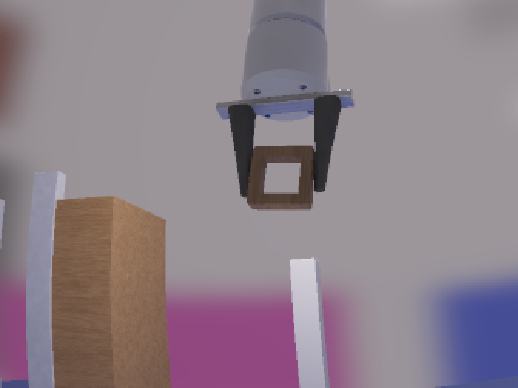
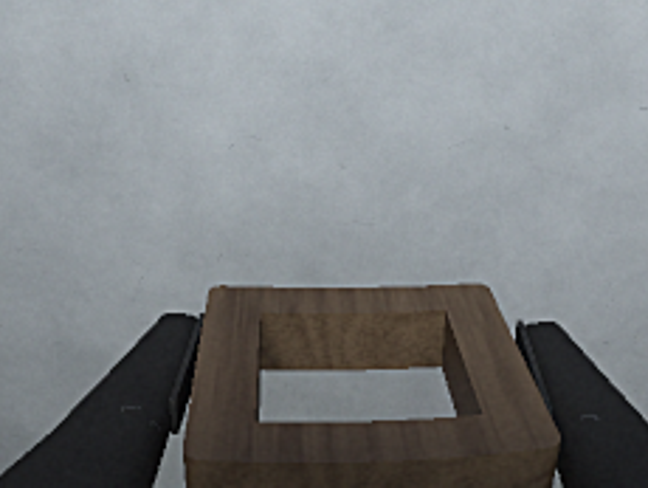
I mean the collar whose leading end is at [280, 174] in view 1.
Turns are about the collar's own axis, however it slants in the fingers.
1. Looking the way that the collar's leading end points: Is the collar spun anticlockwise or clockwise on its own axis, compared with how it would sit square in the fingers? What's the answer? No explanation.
Anticlockwise

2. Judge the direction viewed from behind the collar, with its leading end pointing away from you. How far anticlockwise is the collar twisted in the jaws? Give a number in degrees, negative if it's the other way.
5

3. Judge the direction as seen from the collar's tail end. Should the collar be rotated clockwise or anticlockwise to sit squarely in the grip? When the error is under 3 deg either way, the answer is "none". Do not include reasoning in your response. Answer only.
Clockwise
